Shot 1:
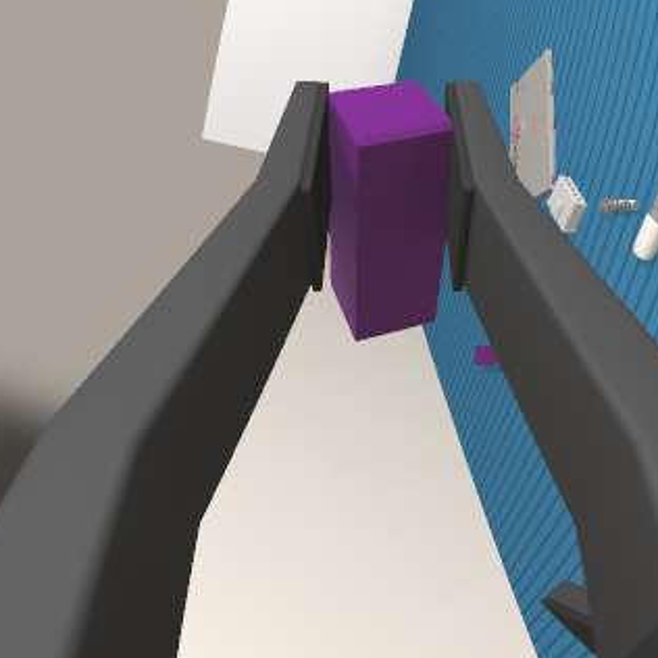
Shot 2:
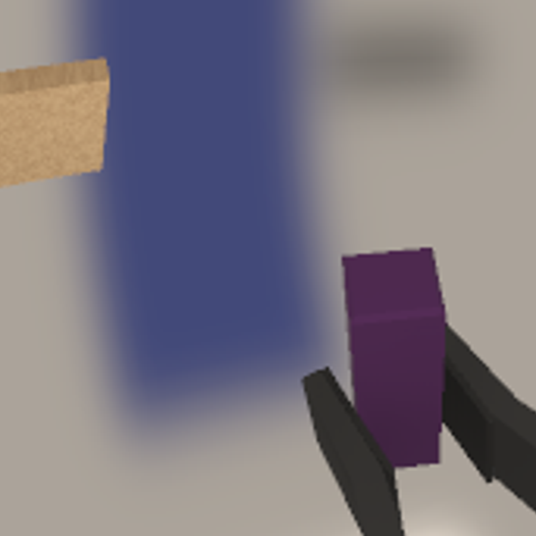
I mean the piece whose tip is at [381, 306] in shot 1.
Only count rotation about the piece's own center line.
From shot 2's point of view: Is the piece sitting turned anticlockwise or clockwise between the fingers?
clockwise
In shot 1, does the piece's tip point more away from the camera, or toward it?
away
